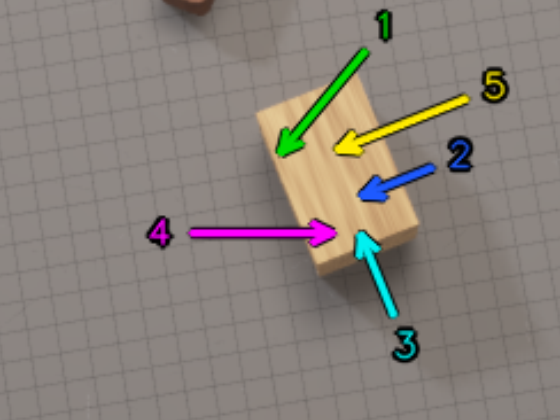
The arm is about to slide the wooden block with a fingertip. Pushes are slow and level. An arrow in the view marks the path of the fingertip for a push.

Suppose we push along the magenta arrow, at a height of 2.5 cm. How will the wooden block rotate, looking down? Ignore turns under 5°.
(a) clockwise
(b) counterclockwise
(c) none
b
